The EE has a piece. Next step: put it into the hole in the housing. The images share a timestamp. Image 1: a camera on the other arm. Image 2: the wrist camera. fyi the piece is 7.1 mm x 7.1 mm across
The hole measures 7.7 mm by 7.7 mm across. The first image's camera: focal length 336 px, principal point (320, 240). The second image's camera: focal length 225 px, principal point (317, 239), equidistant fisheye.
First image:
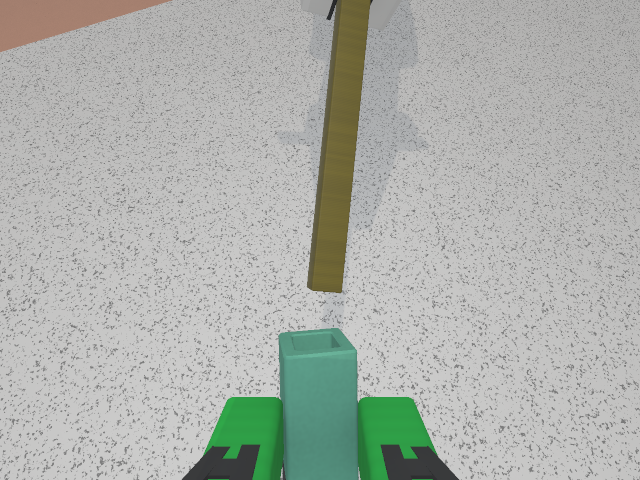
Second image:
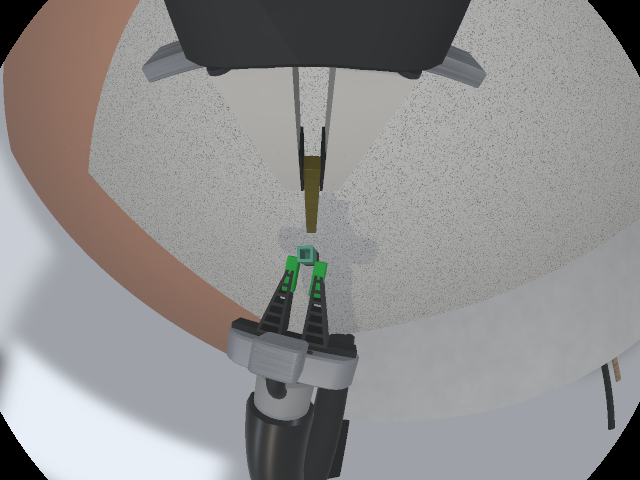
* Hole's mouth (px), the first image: (315, 340)
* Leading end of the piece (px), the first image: (323, 290)
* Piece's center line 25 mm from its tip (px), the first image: (334, 184)
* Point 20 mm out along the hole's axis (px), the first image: (312, 228)
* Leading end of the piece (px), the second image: (311, 228)
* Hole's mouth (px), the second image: (304, 253)
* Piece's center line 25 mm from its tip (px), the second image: (311, 216)
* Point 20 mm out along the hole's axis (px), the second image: (299, 249)
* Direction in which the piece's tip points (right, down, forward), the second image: [-0.03, 0.28, 0.96]
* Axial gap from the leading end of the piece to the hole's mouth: 5.0 mm
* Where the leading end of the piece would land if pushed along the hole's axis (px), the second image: (312, 230)
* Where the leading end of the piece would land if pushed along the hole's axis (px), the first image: (324, 311)
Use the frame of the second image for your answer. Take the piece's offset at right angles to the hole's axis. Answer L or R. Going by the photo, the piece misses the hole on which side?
R
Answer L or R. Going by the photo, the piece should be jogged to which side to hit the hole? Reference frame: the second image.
L
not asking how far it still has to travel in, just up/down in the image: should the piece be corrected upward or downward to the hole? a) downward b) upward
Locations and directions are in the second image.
a
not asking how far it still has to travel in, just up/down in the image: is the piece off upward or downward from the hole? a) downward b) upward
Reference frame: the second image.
b
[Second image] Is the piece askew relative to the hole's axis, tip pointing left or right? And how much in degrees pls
Left, 8°
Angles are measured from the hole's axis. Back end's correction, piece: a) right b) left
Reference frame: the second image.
b
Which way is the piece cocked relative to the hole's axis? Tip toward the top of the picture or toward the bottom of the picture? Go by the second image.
Down
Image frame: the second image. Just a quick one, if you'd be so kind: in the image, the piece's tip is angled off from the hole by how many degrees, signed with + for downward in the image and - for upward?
+5°
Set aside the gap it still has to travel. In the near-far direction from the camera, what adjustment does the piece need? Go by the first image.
Move it nearer the camera.
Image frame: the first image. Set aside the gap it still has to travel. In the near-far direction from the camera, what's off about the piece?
It's too far from the camera.
